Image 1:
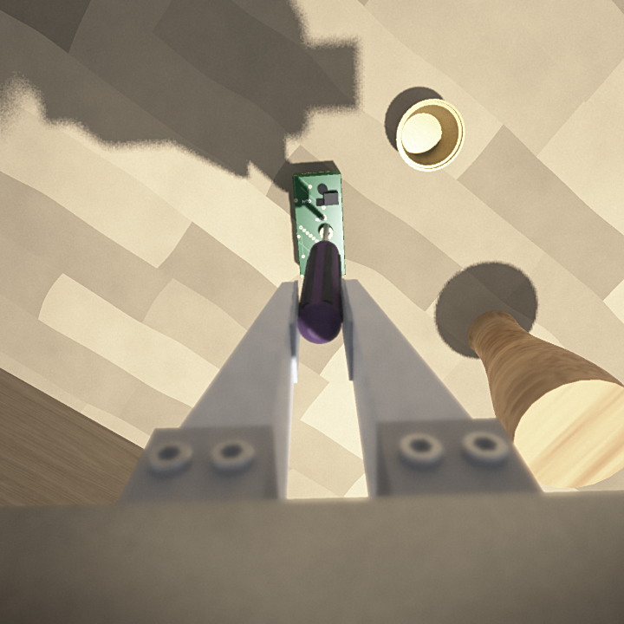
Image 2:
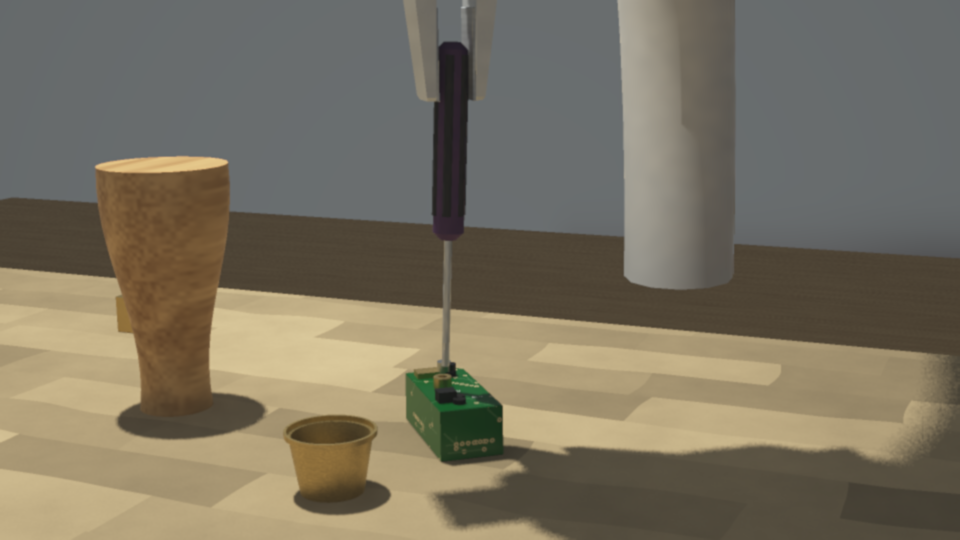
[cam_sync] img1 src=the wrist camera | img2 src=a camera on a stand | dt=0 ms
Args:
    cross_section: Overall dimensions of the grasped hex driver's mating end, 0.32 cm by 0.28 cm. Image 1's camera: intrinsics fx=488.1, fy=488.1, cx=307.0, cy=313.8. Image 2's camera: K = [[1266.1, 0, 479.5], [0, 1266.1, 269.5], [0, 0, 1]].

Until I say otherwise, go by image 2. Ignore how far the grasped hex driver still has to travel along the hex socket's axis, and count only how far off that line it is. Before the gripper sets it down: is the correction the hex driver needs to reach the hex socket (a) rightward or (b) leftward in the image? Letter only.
b
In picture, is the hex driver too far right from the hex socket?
Yes
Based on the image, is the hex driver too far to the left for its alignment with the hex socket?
No
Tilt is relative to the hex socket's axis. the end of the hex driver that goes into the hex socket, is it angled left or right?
left
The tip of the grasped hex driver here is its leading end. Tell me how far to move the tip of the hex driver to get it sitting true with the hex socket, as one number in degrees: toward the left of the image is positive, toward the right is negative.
-2°
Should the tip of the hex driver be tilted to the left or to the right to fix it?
The tip should be tilted to the right.
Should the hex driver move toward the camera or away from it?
away
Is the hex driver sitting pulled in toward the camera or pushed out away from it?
Pulled in toward the camera, 5 mm.
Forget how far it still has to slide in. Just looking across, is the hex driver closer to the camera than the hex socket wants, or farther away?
closer
